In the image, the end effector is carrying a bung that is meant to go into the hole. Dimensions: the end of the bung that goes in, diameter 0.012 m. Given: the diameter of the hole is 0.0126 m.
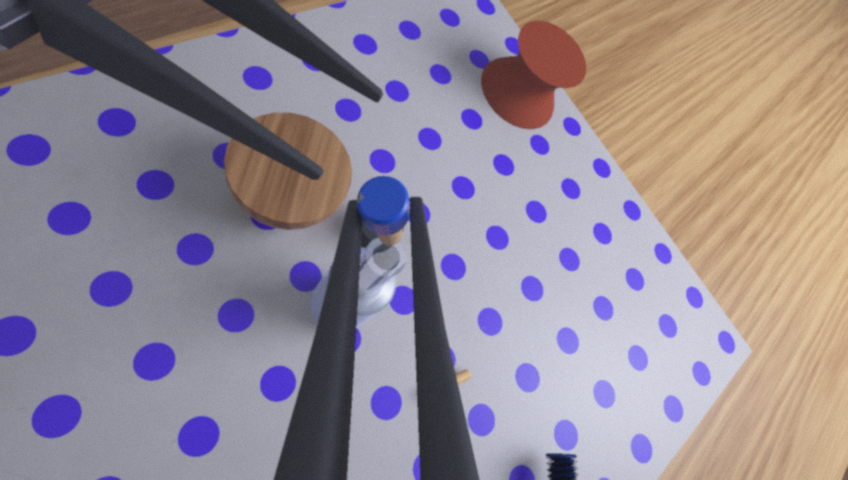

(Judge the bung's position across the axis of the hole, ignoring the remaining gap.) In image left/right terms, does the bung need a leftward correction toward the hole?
No

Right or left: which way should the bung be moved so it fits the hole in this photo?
right

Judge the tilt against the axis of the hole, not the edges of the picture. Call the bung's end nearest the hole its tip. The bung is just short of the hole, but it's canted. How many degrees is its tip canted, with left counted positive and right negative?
-20.8°

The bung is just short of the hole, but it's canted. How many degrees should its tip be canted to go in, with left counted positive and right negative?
+20.8°

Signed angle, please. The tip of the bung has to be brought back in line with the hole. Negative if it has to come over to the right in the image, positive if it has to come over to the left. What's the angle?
20.8°

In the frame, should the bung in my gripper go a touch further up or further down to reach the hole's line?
down

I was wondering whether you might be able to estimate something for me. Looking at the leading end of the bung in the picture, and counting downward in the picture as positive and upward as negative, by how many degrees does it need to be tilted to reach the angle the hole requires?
+3.8°
